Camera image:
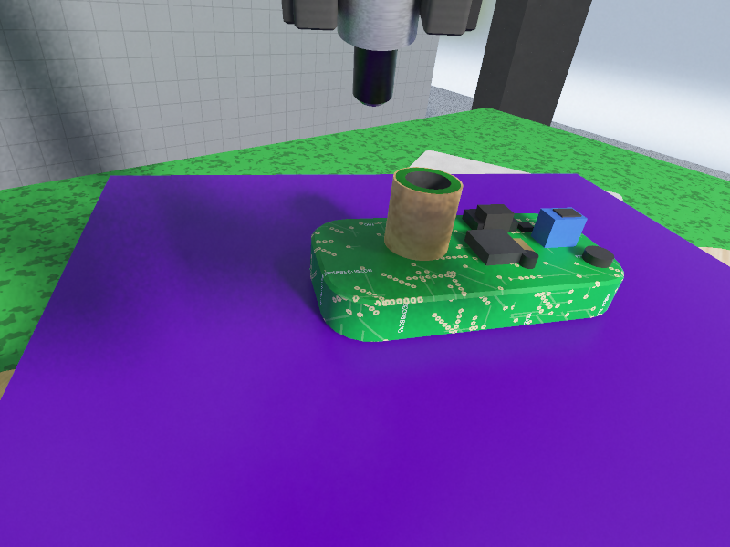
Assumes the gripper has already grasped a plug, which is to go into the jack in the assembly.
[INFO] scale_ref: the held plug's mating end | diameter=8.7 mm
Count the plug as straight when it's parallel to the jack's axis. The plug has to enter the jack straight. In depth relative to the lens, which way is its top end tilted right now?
Toward the lens
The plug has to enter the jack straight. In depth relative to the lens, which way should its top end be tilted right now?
Away from the lens
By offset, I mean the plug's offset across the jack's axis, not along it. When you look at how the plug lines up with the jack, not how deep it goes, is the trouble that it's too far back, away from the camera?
Yes
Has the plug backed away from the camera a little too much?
Yes
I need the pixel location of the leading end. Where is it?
[372, 98]
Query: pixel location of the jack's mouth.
[428, 180]
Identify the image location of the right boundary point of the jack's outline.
[450, 183]
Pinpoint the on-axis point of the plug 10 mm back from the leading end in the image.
[375, 52]
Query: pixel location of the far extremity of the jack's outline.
[427, 171]
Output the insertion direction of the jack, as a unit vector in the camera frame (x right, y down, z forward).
[-0.10, 0.82, 0.56]
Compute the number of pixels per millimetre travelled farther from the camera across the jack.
1.8
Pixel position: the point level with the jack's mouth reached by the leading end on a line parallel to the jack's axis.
[367, 148]
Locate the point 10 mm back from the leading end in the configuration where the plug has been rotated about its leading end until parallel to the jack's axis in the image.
[377, 48]
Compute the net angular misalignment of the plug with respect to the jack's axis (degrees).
18
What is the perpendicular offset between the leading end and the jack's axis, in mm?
20
